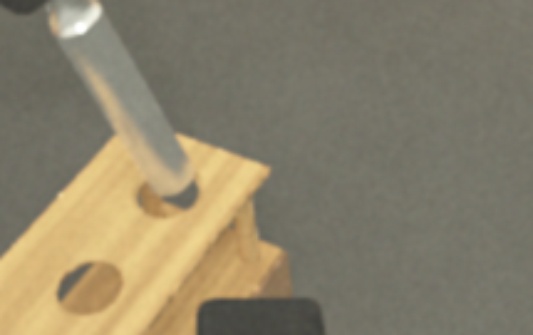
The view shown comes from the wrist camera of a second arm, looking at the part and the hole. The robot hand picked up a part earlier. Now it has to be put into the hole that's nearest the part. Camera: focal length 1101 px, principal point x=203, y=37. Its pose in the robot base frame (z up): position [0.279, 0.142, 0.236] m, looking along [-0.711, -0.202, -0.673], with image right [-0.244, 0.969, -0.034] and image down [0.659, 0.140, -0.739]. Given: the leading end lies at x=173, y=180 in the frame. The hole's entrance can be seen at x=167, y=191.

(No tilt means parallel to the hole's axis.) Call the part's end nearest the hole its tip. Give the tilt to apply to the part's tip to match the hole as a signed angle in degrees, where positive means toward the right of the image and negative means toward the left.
-14°
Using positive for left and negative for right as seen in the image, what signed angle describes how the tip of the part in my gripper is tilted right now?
-14°
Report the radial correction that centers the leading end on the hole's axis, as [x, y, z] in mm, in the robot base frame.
[1.9, -1.2, -0.1]
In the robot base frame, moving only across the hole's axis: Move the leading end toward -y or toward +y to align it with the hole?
-y
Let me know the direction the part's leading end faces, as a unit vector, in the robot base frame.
[-0.04, 0.34, -0.94]
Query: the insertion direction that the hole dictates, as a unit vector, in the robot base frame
[0.04, 0.11, -0.99]
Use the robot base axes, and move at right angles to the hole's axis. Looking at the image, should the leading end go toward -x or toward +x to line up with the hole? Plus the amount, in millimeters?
+x, 1.9 mm
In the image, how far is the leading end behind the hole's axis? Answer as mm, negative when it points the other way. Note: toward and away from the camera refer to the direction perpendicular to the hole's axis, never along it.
1.2
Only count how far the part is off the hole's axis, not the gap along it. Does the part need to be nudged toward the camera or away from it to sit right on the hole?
Toward it
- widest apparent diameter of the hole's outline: 63 px
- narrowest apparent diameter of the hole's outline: 45 px
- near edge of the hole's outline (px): x=172, y=214
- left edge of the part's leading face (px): x=156, y=187
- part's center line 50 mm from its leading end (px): x=74, y=15
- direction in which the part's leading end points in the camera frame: [0.37, 0.72, 0.59]
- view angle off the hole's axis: 44 degrees
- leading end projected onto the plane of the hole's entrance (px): x=175, y=185
